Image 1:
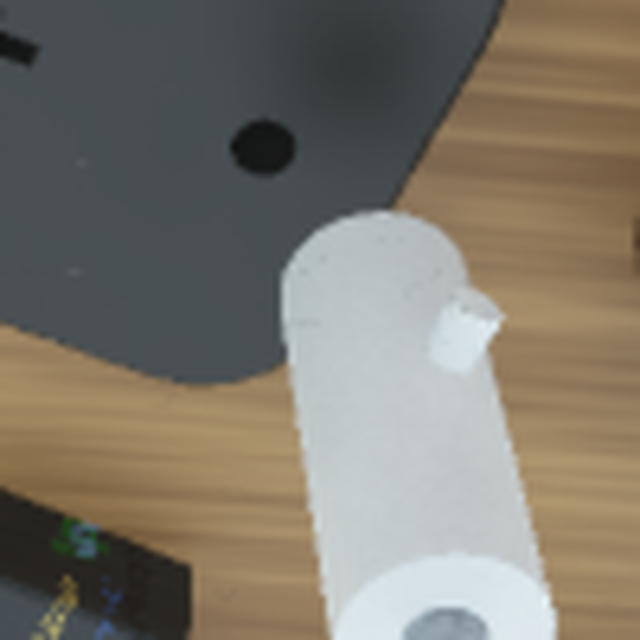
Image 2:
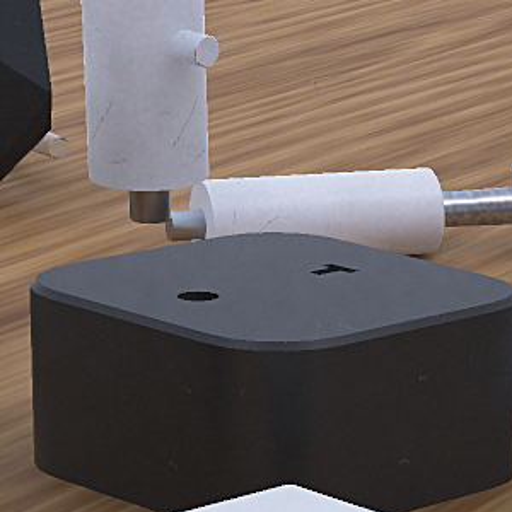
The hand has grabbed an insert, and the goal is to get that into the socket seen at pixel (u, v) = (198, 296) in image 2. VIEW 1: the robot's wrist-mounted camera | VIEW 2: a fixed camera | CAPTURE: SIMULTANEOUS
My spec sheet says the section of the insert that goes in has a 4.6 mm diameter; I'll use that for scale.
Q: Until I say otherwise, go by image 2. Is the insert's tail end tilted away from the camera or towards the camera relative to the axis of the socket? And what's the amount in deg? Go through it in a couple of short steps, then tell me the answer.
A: If it were straight, the insert would be seen about 78° from end-on
It's seen about 74° from end-on
Its tail end leans 78 - 74 = 4° towards the camera, so its tip points away from the camera
Answer: towards, 4°
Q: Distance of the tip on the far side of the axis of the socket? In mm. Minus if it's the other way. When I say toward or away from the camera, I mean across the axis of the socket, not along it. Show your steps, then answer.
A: Image 2: tip at (150, 218), socket at (198, 296)
Image 1: tip at (366, 253), socket at (263, 148)
Let g be the gap along the axis, d the offset away from image 2's camera, and s the offset to the right in image 2
s ≈ -5.2 mm
In image 2 it looks 8.8 mm out along the axis: 0.97 g + 0.23 d = 8.8
In image 1 it looks 7.2 mm across the axis (right is positive): -0.91 d - 0.42 s = 7.2
Solving: g = 10.4 mm, d = -5.5 mm
Answer: -5.5
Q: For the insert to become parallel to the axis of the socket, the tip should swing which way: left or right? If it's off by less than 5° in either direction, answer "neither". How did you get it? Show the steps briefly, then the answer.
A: Tip at (150, 218)
20 mm back along its center line: (144, 45)
If it were straight, that would be at (147, 43)
The difference has a component of 3.4 px left
At about 9.13 px/mm, that's 3.4 / 9.13 = 0.4 mm
Its tail end leans asin(0.4 / 20) = 1° that way, so its tip points right
Answer: neither
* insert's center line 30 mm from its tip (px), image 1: (419, 516)
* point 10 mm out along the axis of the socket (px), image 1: (265, 223)
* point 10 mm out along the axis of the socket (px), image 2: (197, 212)
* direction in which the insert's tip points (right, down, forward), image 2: [-0.03, 0.94, 0.34]
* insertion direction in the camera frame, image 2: [-0.04, 0.96, 0.28]
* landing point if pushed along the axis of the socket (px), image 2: (151, 307)
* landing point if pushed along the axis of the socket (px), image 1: (360, 175)
